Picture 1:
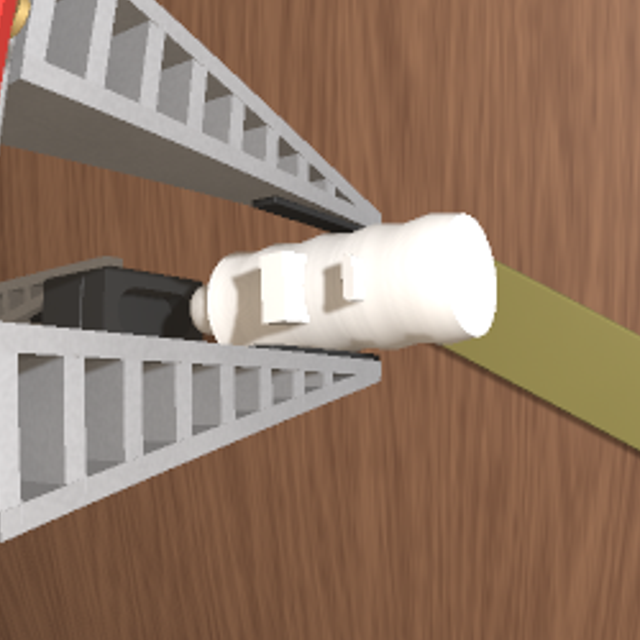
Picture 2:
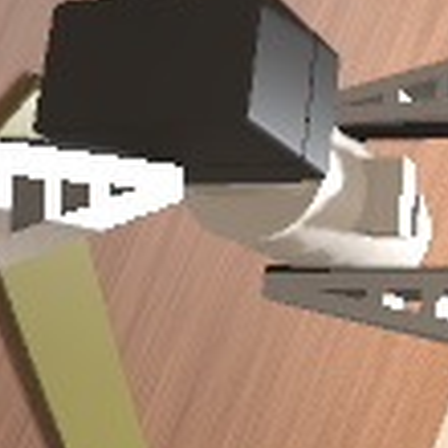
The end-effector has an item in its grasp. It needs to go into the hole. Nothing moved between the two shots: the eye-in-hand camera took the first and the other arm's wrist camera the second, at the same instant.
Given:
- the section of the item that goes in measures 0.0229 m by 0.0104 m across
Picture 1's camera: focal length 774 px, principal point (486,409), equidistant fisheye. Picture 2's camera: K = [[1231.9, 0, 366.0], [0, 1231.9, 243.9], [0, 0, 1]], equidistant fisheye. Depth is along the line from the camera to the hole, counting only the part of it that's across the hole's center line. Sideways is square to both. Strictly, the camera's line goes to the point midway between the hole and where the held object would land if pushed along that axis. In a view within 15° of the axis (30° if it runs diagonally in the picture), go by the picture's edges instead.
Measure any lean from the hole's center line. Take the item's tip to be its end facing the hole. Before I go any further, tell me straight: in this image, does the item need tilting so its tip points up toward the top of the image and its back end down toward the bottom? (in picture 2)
Yes

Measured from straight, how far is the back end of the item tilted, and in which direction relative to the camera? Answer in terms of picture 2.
1.8°, away from the camera

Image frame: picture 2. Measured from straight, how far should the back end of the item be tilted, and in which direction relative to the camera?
1.8°, toward the camera

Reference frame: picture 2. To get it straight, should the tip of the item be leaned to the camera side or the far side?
Lean it 1.8° to the far side.

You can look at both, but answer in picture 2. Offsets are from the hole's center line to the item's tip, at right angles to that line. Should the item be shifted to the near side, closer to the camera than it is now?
Yes

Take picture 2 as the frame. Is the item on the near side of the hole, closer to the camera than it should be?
No

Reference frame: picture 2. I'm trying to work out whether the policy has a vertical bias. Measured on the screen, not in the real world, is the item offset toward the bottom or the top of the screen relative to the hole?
Bottom

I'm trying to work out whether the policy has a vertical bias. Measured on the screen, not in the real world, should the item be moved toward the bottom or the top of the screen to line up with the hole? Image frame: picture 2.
Top

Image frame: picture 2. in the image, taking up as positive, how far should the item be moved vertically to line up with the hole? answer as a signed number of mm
+3.9 mm
